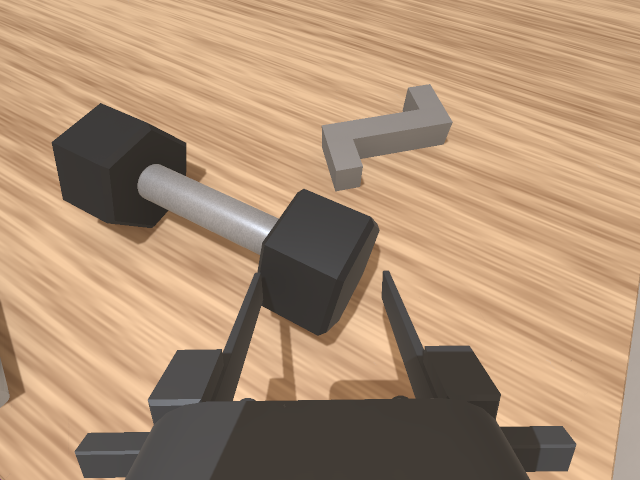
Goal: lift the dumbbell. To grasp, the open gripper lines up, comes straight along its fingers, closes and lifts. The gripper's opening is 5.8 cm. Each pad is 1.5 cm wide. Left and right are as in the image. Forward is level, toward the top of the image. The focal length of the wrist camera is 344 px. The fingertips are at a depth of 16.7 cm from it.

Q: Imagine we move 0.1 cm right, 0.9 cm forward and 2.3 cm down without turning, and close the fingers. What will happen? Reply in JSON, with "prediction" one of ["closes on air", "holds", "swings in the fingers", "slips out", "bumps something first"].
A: {"prediction": "bumps something first"}

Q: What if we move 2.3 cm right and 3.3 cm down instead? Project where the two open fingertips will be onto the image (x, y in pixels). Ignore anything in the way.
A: [311, 307] and [413, 306]

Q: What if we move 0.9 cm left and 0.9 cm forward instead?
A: [246, 269] and [363, 267]

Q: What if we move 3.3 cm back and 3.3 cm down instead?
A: [266, 369] and [378, 368]

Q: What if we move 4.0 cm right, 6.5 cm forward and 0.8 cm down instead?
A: [340, 188] and [437, 187]

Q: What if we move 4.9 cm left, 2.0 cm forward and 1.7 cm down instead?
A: [182, 263] and [285, 262]
